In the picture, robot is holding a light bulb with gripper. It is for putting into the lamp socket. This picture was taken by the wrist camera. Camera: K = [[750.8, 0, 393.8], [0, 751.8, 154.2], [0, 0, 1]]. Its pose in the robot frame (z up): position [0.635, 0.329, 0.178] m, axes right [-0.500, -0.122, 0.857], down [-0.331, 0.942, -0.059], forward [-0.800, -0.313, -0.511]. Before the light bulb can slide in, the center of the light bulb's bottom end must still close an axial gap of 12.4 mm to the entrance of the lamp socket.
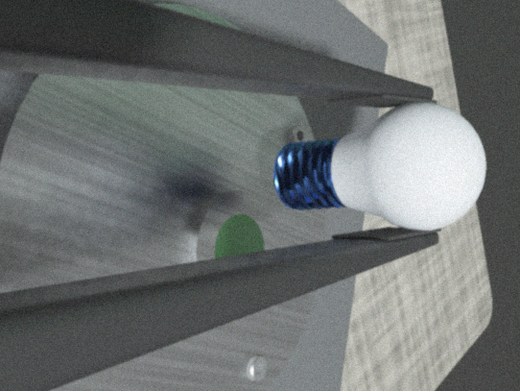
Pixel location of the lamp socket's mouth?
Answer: (240, 250)

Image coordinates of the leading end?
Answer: (292, 176)

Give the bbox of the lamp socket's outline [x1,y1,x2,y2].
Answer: [214, 214, 264, 286]

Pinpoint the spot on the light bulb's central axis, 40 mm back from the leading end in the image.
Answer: (439, 164)

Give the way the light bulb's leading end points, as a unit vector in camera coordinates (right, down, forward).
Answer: [-0.88, 0.08, 0.47]

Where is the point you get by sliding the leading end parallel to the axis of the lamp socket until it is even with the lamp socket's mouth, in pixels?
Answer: (253, 178)

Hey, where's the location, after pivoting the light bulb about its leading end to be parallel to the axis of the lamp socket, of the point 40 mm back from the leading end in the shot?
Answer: (435, 168)

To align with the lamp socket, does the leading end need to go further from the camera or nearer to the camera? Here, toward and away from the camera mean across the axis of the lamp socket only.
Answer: Nearer

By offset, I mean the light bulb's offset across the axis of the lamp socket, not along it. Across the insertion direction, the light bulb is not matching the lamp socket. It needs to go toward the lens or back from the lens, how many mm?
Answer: Toward the lens, 5 mm.

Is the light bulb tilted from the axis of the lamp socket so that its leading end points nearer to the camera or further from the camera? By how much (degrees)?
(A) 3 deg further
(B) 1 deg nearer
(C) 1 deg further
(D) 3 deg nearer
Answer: D

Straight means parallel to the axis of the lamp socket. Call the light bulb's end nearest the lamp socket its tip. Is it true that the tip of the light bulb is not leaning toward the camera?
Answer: No

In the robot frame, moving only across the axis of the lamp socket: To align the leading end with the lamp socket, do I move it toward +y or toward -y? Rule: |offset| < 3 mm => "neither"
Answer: +y

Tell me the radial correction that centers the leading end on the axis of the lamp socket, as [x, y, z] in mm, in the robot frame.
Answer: [-0.1, 18.5, 0.0]

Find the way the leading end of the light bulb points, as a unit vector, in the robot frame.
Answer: [0.04, 0.04, -1.00]

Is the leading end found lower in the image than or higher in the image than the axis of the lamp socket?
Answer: Higher

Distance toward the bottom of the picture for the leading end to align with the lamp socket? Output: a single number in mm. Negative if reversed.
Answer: 18

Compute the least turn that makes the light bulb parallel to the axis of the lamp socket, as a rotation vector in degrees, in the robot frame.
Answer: [-2, 2, 0]

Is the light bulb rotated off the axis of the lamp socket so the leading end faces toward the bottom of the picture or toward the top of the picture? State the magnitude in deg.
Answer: Down, 1 deg

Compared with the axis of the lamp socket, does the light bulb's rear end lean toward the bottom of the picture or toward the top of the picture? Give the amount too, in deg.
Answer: Up, 1 deg
